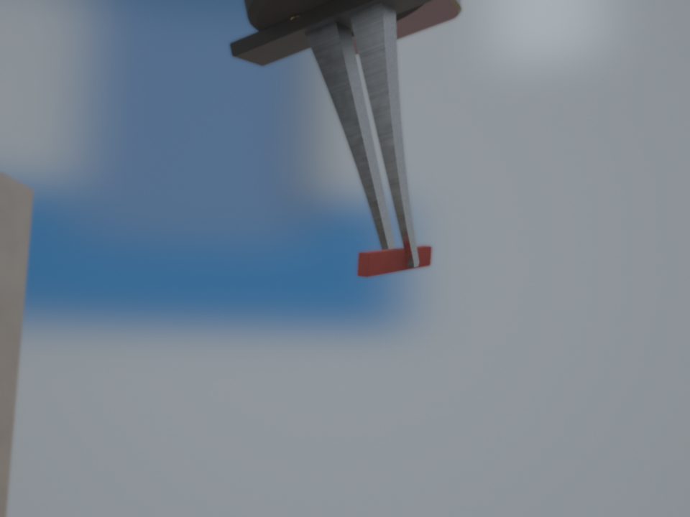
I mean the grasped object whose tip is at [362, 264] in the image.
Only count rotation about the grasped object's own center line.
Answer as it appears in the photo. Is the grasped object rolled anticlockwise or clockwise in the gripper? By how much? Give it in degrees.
Clockwise, 17 degrees
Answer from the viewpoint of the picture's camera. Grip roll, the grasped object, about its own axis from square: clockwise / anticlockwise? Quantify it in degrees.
Clockwise, 17 degrees
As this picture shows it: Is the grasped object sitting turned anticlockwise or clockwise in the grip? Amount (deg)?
Clockwise, 17 degrees
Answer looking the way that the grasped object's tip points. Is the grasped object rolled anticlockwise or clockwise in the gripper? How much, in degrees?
Anticlockwise, 17 degrees
